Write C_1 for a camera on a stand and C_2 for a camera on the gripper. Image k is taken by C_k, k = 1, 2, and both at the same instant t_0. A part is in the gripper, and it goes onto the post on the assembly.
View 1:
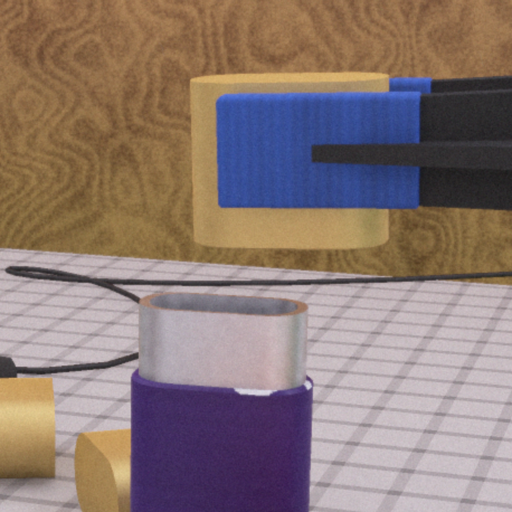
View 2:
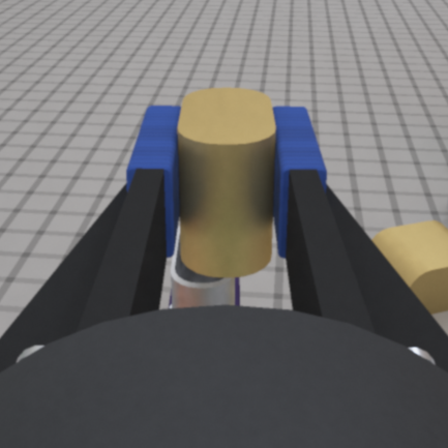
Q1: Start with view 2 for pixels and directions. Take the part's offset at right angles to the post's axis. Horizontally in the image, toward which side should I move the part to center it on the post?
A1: The left.
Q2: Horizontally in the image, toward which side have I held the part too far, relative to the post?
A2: The right.
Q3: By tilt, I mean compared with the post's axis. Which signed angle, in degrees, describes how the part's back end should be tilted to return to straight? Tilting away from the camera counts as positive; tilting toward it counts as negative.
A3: -2°
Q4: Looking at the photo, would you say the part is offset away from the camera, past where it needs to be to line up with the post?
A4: No
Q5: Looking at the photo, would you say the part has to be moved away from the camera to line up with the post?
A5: Yes
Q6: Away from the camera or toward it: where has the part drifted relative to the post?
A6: Toward it
